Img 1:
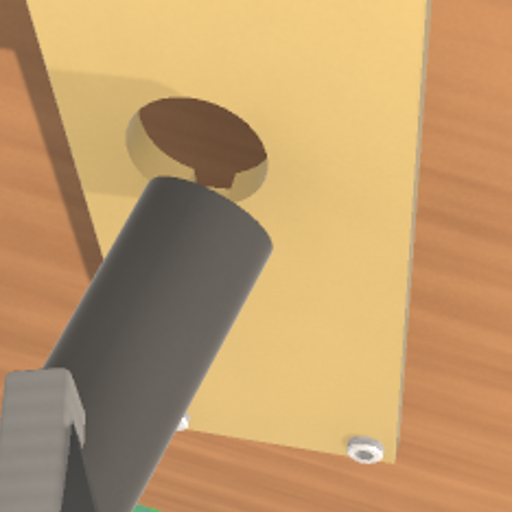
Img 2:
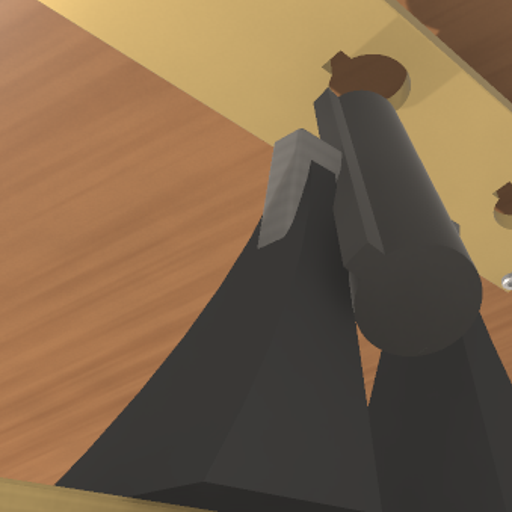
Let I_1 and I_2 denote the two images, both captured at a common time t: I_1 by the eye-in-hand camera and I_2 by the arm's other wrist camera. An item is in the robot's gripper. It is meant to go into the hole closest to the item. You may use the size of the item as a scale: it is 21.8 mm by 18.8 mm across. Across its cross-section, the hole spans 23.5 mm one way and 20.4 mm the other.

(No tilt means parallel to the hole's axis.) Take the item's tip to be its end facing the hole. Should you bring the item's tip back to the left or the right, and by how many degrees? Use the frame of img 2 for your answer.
The right, 4°
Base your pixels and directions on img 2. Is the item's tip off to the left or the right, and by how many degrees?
The left, 4°
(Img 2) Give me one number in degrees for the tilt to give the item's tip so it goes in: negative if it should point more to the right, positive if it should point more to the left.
-4°
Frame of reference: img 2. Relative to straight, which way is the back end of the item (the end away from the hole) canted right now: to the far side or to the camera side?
Camera side
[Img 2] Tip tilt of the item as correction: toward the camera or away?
As correction, the tip should be tilted 20° toward the camera.
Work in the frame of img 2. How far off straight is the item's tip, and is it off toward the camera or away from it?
20°, away from the camera
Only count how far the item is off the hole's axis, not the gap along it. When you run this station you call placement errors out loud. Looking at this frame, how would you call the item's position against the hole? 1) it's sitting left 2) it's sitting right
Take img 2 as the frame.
1
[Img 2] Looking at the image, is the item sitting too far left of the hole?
Yes
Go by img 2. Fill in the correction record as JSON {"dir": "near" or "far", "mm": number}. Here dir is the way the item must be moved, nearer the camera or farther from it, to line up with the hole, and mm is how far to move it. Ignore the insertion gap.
{"dir": "near", "mm": 2.7}
